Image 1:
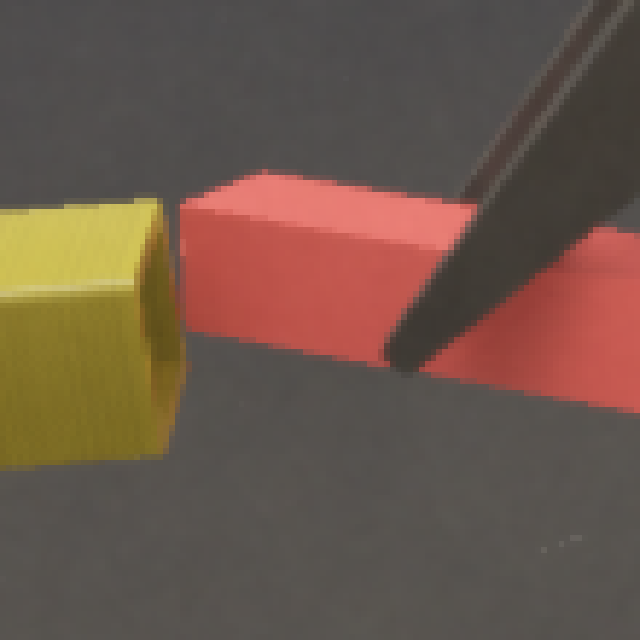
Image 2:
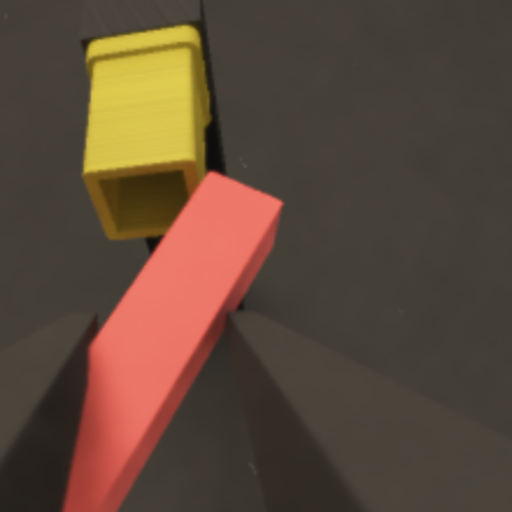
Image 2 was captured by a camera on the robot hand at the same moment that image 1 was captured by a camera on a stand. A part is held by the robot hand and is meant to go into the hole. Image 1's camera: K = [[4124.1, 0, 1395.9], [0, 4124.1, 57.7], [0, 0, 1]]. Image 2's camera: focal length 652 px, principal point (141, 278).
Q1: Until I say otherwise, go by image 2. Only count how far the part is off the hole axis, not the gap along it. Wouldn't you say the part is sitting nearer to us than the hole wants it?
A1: Yes
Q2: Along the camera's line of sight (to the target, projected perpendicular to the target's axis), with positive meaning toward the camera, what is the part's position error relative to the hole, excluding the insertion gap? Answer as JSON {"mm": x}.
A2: {"mm": 2.6}
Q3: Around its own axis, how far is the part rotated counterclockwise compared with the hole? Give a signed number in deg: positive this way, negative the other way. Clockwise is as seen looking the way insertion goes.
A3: -10
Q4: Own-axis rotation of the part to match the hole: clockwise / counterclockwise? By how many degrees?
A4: 10 degrees counterclockwise
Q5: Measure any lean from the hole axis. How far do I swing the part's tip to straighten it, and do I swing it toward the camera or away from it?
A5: 4°, away from the camera
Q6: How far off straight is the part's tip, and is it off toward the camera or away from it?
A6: 4°, toward the camera
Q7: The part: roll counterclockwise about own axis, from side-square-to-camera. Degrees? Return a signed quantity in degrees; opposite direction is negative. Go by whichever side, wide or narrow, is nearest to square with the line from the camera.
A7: 14
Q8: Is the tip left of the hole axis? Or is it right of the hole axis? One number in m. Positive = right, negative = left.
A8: 0.0227
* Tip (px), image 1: (220, 249)
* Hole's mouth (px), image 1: (161, 326)
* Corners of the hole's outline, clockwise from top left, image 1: (160, 225), (182, 358), (162, 429), (138, 292)
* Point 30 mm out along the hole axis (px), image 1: (389, 307)
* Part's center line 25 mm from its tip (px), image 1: (369, 275)
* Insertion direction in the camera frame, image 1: [-0.99, 0.08, -0.11]
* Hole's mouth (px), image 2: (148, 202)
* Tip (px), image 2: (243, 207)
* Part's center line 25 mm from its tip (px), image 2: (191, 290)
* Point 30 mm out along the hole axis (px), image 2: (145, 308)
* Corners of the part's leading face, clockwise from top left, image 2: (214, 172), (280, 200), (271, 240), (211, 213)
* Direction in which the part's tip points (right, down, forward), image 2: [0.52, -0.76, 0.39]
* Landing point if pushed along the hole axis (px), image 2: (242, 192)
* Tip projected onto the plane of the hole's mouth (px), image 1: (184, 252)
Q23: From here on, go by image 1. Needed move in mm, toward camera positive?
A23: 20.6 mm
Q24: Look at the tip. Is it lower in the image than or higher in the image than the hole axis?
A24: Higher
